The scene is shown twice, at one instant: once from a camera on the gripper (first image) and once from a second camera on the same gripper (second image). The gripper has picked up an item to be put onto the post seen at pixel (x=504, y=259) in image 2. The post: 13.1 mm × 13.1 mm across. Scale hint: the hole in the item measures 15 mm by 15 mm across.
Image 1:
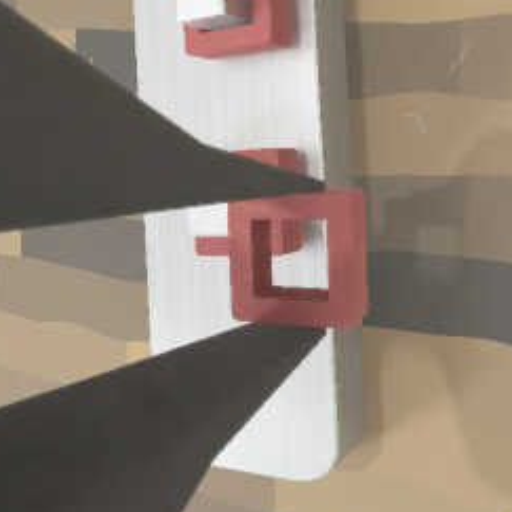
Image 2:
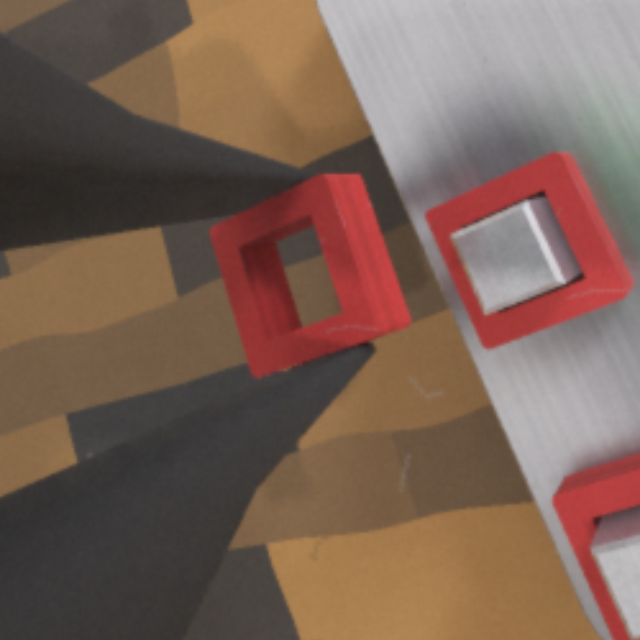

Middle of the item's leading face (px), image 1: [306, 249]
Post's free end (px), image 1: [207, 206]
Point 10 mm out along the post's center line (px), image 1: [179, 209]
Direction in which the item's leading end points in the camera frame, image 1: [0.35, -0.07, 0.93]
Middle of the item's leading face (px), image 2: [324, 271]
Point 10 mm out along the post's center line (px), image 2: [486, 266]
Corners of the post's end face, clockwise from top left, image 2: [454, 238], [522, 208], [556, 280], [486, 309]
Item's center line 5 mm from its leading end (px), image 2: [306, 275]
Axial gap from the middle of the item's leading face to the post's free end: 3.9 mm
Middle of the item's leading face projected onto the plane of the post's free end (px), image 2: [335, 269]
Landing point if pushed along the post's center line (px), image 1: [315, 247]

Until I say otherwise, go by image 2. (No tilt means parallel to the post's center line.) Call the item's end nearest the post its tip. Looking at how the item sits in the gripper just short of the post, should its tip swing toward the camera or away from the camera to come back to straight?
Its tip should swing 9° away from the camera.

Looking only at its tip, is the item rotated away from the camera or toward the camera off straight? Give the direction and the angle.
Toward the camera, 9°

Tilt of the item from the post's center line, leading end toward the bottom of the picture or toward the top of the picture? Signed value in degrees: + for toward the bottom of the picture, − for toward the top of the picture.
+3

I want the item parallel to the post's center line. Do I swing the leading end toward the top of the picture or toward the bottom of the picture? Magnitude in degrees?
Up, 3 deg

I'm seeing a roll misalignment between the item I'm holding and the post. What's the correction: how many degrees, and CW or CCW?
3° CCW

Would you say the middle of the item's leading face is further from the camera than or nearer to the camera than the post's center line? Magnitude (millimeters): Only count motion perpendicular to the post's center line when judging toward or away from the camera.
Further, 27.0 mm

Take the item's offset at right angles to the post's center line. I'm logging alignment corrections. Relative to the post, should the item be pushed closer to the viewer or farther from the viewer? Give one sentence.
It should be pushed closer to the viewer.
